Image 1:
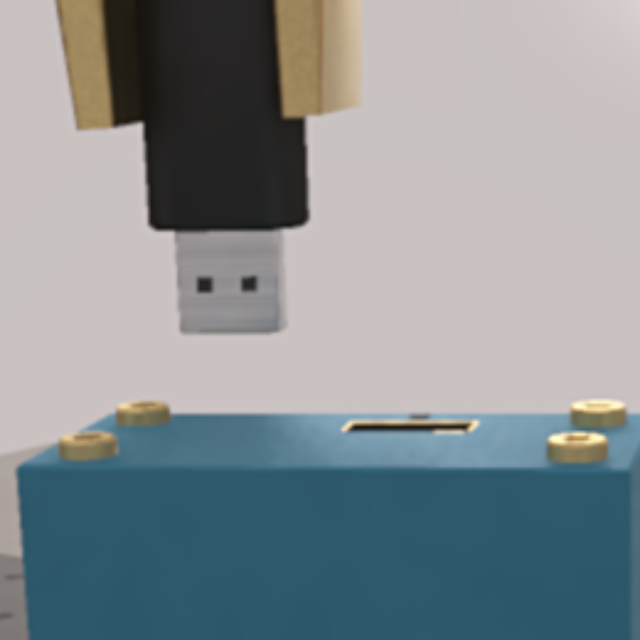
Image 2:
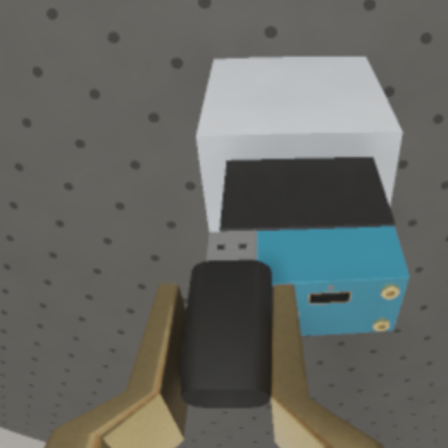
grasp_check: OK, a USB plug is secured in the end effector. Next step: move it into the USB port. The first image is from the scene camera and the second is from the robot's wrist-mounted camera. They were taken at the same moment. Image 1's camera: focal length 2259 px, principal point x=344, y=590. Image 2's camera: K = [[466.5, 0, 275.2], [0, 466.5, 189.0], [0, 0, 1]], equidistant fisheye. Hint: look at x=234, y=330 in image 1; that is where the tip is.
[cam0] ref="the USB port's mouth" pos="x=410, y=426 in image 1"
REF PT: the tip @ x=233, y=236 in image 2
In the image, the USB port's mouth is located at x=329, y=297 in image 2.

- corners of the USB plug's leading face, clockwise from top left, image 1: x=179, y=333, x=189, y=328, x=288, y=327, x=279, y=333
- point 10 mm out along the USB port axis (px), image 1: x=407, y=328
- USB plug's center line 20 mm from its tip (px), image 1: x=225, y=157
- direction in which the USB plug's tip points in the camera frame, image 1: [0.04, 0.97, 0.24]
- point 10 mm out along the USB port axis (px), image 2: x=333, y=323
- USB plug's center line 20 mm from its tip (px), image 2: x=230, y=299
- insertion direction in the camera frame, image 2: [-0.02, -0.62, 0.78]
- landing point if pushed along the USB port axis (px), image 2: x=234, y=222
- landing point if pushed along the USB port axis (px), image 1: x=236, y=375

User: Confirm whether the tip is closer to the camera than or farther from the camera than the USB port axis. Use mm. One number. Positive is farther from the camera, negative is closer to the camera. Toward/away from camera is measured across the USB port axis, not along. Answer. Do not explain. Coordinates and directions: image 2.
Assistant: -34

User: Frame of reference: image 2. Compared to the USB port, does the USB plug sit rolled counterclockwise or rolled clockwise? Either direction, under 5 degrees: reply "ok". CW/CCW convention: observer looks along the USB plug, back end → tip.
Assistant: ok
